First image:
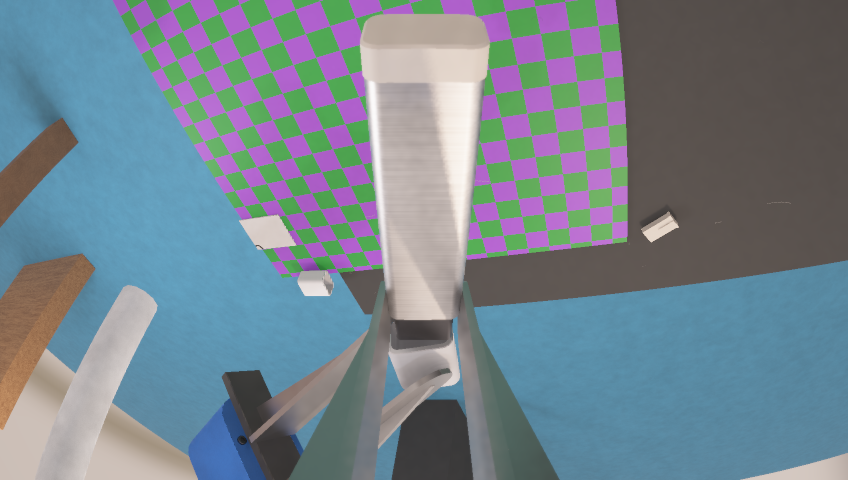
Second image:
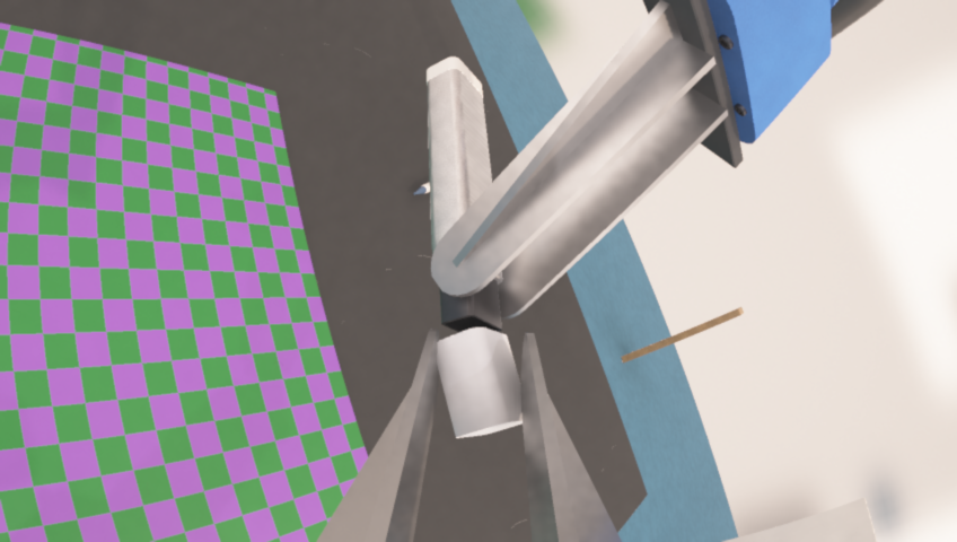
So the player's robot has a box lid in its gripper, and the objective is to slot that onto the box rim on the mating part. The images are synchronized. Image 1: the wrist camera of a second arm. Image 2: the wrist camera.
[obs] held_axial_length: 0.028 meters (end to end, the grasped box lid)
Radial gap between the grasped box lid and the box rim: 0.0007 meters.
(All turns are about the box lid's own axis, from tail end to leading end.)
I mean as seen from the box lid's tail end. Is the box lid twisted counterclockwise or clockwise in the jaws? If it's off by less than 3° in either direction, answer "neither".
counterclockwise
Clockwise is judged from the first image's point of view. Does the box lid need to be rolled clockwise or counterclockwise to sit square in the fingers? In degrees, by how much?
counterclockwise, 26.0°
